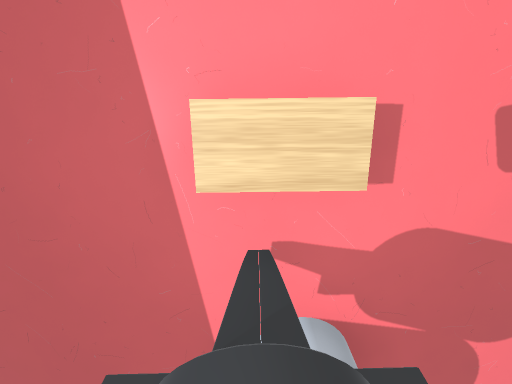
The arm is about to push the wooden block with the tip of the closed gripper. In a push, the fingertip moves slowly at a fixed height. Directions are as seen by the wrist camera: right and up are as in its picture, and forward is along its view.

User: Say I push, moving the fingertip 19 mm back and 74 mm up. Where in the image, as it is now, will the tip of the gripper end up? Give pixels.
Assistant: [258, 120]

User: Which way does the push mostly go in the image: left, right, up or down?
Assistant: up

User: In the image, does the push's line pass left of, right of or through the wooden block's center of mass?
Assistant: Left of it

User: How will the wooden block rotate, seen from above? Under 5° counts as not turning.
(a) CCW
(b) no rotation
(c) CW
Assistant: c

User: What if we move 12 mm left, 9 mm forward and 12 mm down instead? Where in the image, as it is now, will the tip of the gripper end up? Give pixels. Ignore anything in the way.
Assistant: [239, 271]

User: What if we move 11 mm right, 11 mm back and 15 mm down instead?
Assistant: [279, 291]

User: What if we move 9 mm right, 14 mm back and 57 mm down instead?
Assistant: [276, 373]

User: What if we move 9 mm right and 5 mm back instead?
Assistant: [274, 259]
